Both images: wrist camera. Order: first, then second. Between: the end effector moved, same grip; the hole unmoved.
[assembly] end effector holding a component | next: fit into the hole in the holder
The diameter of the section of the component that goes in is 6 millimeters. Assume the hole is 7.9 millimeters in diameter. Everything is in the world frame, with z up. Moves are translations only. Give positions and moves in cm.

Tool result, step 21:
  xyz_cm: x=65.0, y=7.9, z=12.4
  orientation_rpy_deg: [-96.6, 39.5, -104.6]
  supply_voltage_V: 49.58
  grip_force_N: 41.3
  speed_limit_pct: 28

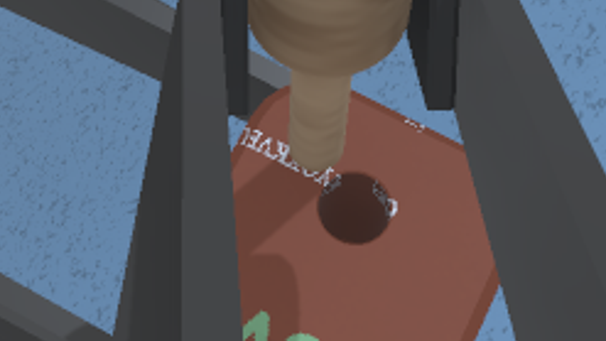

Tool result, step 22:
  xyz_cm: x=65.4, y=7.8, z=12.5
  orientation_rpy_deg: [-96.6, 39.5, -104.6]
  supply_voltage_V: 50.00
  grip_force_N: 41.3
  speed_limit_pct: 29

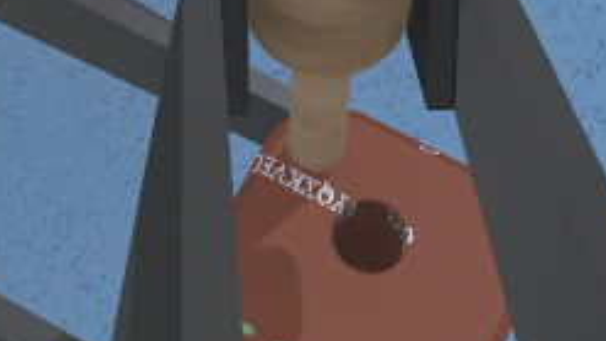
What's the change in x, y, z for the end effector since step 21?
x=0.4, y=-0.1, z=0.1
